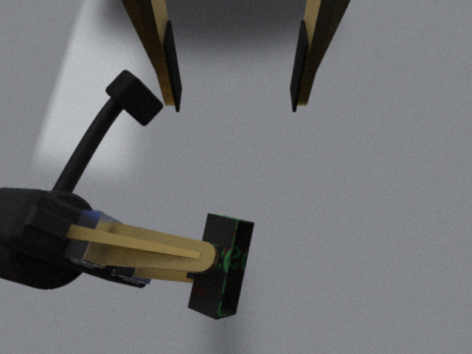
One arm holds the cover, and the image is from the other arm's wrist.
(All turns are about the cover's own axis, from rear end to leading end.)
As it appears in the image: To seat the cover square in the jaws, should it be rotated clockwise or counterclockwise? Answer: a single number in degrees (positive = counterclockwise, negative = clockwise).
-17
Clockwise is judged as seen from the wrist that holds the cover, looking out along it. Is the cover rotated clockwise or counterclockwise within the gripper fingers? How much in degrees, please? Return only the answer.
17° clockwise
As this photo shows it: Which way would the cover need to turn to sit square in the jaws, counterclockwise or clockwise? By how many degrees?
17° clockwise
